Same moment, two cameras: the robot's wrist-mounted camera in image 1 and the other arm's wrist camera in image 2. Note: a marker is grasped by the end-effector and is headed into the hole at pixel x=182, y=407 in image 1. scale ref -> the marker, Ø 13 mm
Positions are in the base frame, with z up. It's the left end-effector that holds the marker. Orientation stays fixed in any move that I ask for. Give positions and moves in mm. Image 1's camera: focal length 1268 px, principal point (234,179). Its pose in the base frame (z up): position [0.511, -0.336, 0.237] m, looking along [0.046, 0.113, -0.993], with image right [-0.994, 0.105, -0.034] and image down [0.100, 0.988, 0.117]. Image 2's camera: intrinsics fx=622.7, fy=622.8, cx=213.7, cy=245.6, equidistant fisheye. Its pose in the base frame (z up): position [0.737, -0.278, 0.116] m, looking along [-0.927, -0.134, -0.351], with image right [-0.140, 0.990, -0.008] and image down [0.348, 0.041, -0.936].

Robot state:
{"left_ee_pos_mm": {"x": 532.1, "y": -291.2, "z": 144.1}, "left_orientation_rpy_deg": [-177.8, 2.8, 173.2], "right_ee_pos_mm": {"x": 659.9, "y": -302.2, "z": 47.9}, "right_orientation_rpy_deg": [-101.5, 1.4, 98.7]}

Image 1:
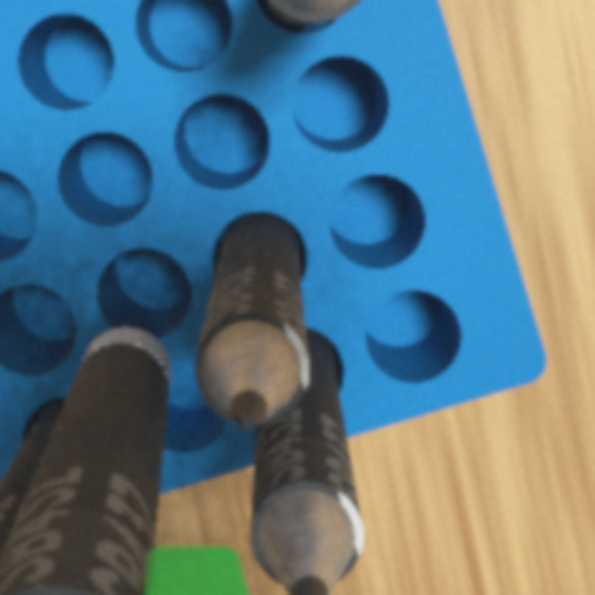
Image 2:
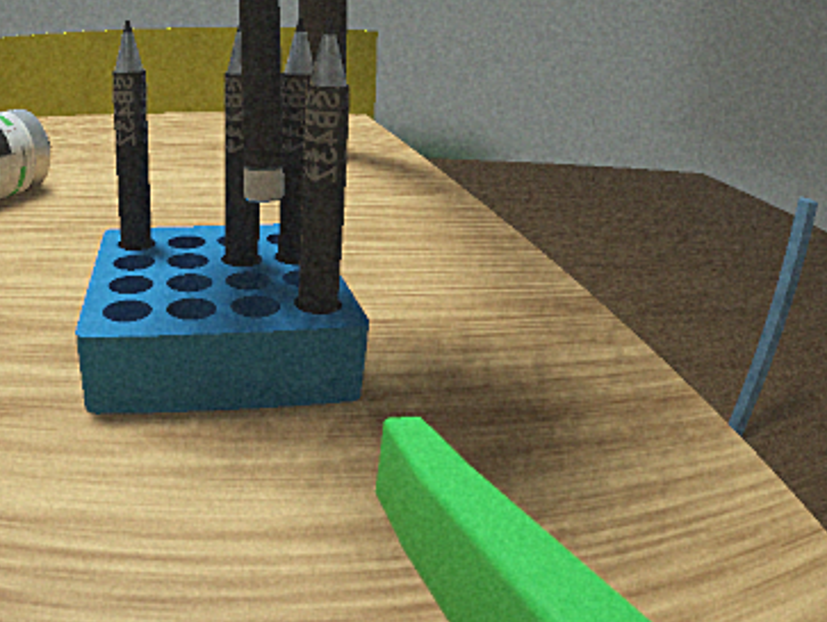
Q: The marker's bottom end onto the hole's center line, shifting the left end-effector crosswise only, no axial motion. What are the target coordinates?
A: {"x": 527.9, "y": -276.1, "z": 144.1}

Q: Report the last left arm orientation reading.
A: [-177.8, 2.8, 173.2]
